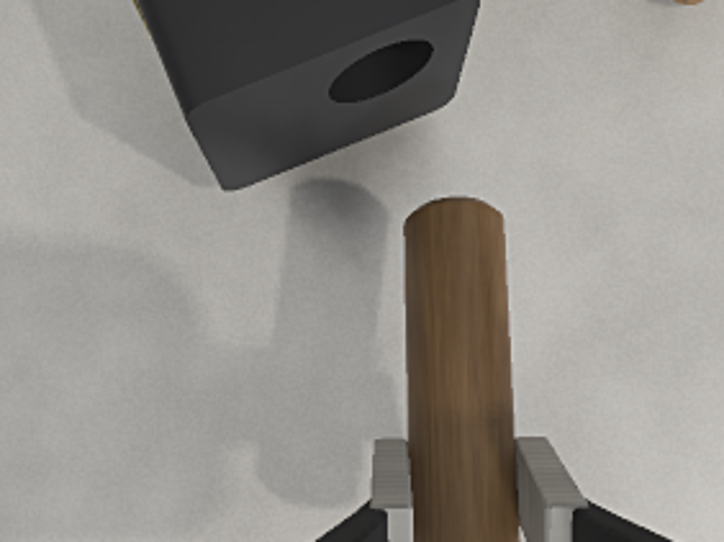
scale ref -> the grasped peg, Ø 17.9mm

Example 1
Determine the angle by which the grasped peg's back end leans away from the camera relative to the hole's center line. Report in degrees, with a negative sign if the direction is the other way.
-16
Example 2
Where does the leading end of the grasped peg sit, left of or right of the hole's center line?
right
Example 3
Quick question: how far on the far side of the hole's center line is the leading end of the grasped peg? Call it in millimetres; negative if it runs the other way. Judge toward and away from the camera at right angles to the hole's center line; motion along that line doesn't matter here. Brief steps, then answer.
Tip at (453, 214), hole at (380, 72)
Gap along the axis ≈ 27.1 mm
Pushed straight in, it lands at (395, 78)
Its miss has a component of 11.6 px away from the camera
Scale that way ≈ 2.06 px/mm
Offset = 11.6 / 2.06 = 5.6 mm
Answer: 5.6
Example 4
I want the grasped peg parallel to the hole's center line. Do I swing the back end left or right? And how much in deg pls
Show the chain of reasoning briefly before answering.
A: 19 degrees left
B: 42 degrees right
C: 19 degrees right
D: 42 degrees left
Tip at (453, 214)
50 mm back along its center line: (462, 493)
If it were straight, that would be at (563, 474)
The difference has a component of 96.1 px left
At about 5.91 px/mm, that's 96.1 / 5.91 = 16.3 mm
Its back end leans asin(16.3 / 50) = 19° that way, so its tip points right
Answer: C
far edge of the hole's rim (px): (388, 91)
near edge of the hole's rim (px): (371, 52)
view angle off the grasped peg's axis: 64 degrees
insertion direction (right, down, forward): [-0.38, -0.92, 0.06]
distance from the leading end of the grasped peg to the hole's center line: 6.0 mm
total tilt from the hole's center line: 25 degrees
